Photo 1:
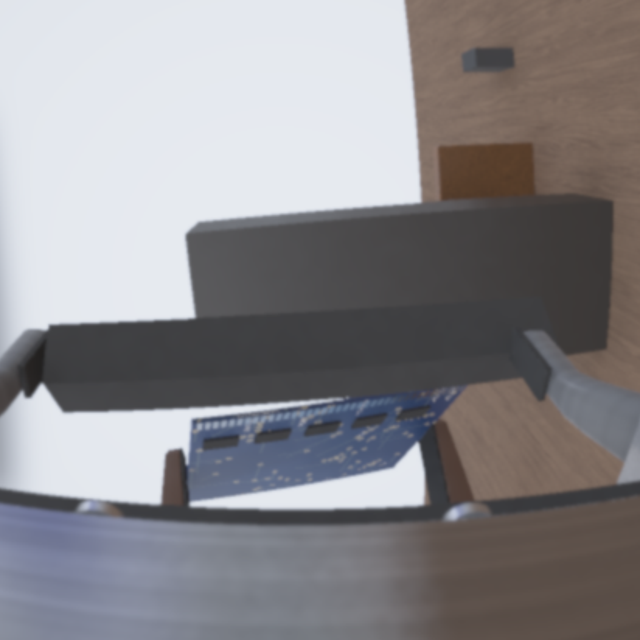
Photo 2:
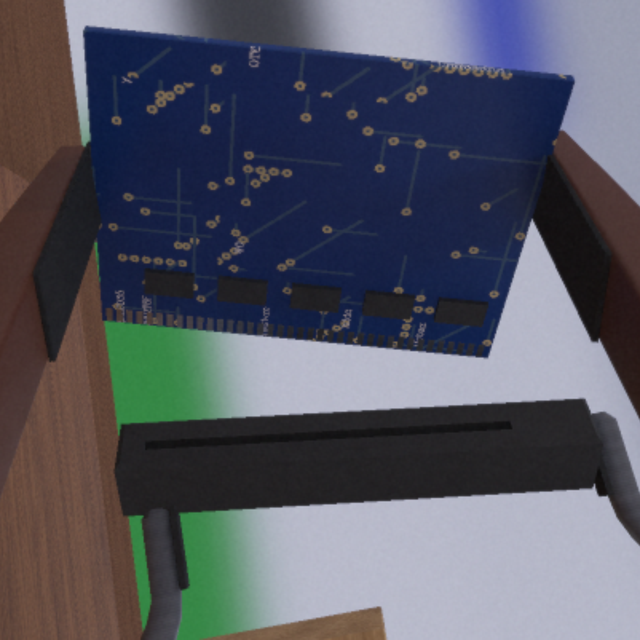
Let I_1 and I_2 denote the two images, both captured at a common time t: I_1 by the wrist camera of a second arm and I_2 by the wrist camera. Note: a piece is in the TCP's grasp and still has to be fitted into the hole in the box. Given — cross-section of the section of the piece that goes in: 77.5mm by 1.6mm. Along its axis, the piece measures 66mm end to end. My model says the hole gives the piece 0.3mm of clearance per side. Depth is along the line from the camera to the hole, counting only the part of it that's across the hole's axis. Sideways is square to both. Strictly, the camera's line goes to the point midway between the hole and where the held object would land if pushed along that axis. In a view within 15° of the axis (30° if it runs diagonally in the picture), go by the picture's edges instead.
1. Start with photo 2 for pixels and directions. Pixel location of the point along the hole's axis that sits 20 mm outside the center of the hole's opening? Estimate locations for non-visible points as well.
(328, 367)
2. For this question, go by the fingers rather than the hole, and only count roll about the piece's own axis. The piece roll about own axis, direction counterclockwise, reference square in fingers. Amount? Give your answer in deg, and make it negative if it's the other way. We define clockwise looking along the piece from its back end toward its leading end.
-5
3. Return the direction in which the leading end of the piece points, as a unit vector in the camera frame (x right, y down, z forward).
[-0.09, 0.79, 0.60]
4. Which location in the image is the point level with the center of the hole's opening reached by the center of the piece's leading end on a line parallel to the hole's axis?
(298, 421)
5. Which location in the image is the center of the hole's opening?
(328, 435)
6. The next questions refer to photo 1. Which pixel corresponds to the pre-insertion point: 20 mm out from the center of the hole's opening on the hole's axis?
(323, 411)
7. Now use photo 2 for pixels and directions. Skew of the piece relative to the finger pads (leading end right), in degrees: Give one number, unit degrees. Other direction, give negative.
-6
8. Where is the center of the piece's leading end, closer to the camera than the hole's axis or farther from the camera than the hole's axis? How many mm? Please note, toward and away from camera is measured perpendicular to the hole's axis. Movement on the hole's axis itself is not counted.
farther, 4 mm
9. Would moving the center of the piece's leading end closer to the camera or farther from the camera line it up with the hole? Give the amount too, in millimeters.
closer, 4 mm
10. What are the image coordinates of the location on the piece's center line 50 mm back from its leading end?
(320, 135)
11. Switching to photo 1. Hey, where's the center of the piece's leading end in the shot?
(342, 401)
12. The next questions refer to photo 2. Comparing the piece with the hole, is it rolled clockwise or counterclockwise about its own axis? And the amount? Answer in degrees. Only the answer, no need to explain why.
clockwise, 6°
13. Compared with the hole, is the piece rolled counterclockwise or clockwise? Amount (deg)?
clockwise, 6°
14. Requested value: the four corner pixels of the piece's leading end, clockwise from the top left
(112, 316), (478, 352), (479, 358), (110, 322)
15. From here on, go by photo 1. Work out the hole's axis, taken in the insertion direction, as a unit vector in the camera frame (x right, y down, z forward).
[0.08, -0.57, -0.82]
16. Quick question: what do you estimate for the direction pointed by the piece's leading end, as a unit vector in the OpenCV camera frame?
[0.17, -0.63, -0.76]
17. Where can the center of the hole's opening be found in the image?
(337, 377)
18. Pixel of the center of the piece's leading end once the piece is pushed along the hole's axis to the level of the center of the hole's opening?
(362, 358)
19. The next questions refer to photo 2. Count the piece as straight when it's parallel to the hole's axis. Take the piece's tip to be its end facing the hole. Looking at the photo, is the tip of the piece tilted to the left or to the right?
To the left.
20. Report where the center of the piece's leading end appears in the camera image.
(295, 337)
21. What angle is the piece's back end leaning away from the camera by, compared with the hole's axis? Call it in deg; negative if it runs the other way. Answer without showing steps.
-4
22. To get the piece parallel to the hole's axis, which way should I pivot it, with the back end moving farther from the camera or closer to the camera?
farther
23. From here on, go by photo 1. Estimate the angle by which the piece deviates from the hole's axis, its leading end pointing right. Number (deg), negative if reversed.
3
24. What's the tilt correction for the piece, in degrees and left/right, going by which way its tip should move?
3° left
